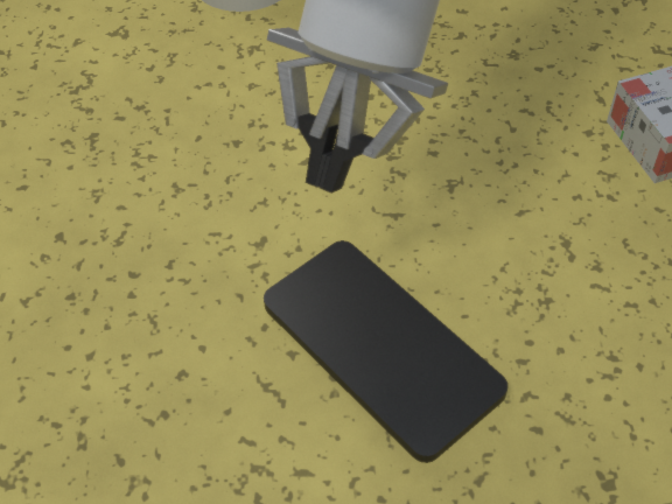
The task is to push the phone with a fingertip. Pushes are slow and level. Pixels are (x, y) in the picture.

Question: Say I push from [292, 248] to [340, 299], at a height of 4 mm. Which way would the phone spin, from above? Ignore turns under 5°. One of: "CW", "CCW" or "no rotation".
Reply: no rotation
